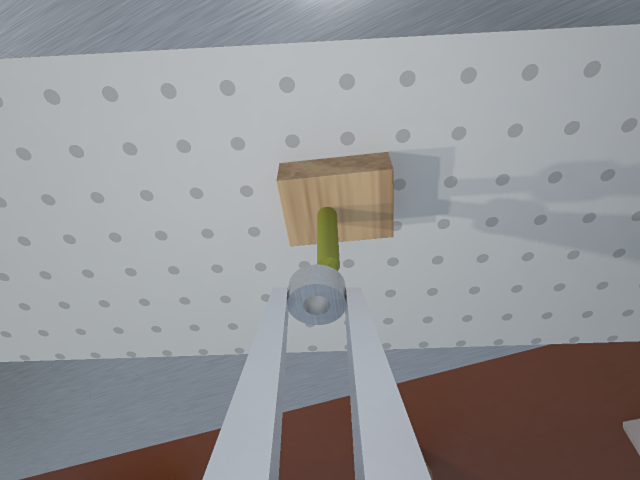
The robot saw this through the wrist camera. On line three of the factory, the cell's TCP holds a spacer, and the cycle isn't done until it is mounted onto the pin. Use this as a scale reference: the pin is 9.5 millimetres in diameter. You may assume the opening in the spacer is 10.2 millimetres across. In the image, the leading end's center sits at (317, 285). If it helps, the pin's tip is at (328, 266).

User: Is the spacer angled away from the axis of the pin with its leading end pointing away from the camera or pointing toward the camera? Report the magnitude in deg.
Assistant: 0°
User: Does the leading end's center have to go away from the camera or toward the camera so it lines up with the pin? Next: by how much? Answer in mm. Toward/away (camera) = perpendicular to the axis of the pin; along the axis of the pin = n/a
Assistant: 0.8 mm toward
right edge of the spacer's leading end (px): (345, 285)
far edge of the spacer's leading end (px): (317, 304)
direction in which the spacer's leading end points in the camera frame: [0.01, -0.61, 0.79]
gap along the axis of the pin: 10.2 mm
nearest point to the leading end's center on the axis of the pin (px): (328, 283)
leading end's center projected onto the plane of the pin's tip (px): (317, 267)
